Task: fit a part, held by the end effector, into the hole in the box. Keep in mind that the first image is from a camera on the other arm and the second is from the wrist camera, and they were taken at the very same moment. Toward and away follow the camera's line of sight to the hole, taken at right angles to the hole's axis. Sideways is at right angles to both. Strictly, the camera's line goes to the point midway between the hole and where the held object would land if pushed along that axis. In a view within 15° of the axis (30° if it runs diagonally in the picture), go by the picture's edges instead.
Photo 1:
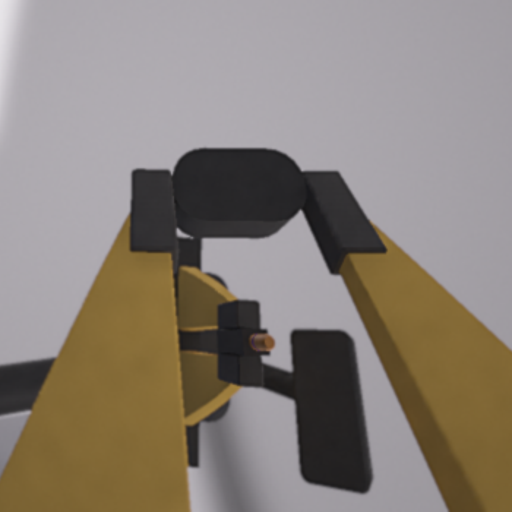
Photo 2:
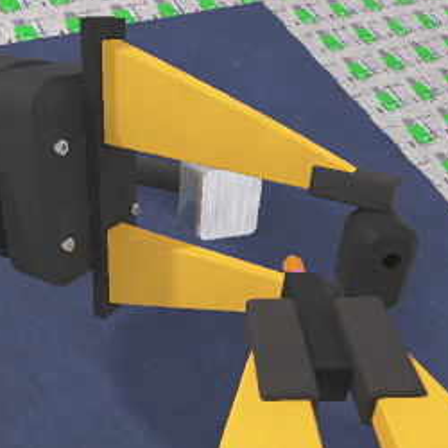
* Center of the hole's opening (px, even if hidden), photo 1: (242, 202)
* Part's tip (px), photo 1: (270, 342)
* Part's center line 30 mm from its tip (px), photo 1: (234, 341)
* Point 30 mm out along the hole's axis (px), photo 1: (220, 235)
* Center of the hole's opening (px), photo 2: (391, 261)
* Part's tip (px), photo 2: (291, 260)
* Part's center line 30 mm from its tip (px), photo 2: (320, 357)
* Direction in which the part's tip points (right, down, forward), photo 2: [-0.04, -0.58, 0.81]
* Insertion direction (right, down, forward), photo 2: [0.00, -0.50, 0.87]
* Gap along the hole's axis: 21 mm
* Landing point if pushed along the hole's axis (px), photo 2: (280, 222)
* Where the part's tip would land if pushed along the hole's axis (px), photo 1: (297, 338)
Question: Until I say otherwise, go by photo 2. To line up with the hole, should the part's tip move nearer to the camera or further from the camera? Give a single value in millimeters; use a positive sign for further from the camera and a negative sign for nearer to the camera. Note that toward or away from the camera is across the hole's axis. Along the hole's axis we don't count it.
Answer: 25
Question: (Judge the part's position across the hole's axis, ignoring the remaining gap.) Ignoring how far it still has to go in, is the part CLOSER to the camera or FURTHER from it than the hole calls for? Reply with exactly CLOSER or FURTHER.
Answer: CLOSER
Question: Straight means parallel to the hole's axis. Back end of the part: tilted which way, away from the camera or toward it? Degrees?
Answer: Away from the camera, 6°
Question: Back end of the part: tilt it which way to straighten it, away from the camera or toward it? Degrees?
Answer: Toward the camera, 6°
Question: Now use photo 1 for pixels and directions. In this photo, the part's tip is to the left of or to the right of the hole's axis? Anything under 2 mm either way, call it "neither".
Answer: Right
